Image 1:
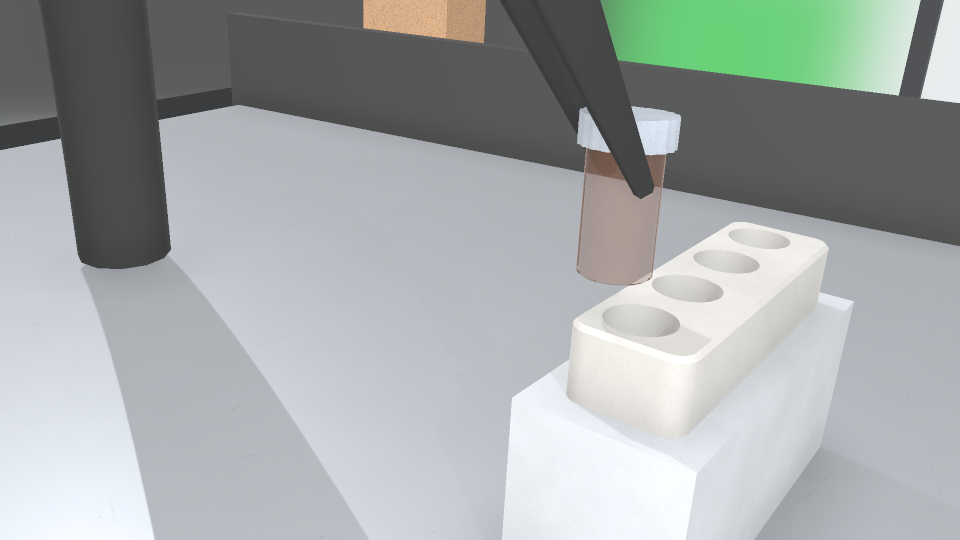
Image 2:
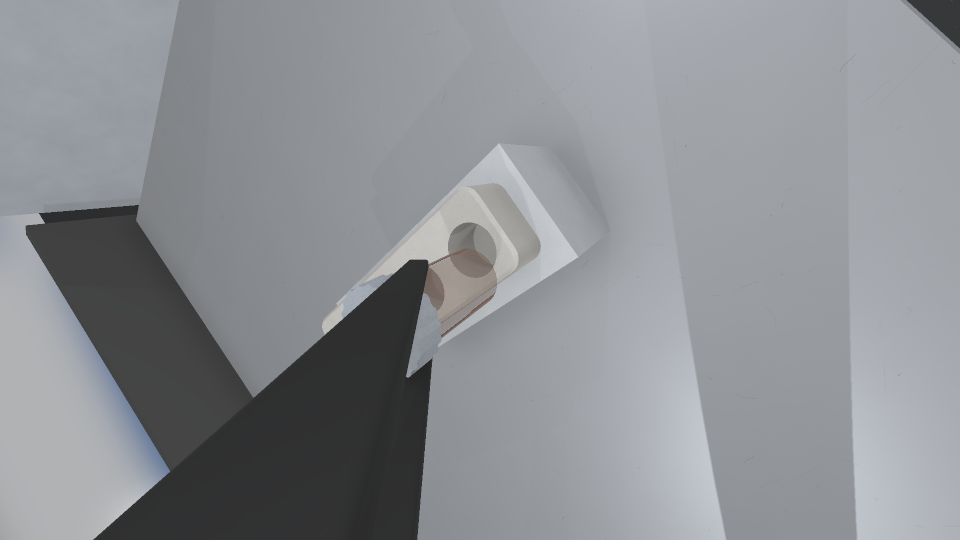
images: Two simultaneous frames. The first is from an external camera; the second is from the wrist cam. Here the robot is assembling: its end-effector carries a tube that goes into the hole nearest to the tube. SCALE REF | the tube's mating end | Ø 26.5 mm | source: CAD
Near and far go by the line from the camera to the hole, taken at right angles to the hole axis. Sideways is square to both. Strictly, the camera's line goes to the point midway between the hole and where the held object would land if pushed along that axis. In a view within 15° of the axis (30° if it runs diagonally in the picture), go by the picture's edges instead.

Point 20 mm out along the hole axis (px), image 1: (647, 267)
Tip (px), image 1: (613, 274)
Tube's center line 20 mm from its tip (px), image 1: (619, 219)
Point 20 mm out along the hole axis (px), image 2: (447, 260)
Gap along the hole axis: 14.6 mm
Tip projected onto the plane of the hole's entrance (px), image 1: (609, 312)

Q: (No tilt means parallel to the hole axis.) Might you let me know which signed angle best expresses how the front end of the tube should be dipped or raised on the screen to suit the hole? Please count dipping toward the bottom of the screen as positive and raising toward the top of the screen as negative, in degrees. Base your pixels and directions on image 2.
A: +2°

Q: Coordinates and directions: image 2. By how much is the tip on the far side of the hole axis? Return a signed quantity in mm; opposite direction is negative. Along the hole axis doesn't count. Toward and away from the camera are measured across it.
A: -4.0

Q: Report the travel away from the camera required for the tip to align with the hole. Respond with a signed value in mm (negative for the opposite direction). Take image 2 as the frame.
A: 4.0
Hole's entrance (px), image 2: (471, 250)
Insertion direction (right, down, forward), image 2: [0.48, -0.25, 0.84]
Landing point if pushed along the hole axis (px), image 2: (487, 268)

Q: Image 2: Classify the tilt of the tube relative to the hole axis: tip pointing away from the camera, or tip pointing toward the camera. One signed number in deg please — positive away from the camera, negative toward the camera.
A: -2

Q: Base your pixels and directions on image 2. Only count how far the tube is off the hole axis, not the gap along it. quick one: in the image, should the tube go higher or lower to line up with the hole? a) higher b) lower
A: a

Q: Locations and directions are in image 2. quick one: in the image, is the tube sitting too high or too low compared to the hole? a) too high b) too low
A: b
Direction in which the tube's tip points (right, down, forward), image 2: [0.48, -0.30, 0.82]
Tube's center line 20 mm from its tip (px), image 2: (445, 293)
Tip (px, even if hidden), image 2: (471, 277)
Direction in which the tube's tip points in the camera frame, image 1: [-0.04, 0.94, 0.33]
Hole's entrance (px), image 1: (640, 319)

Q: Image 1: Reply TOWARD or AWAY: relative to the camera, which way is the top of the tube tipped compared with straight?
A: AWAY

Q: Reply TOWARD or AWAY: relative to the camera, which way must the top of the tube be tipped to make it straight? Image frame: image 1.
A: TOWARD
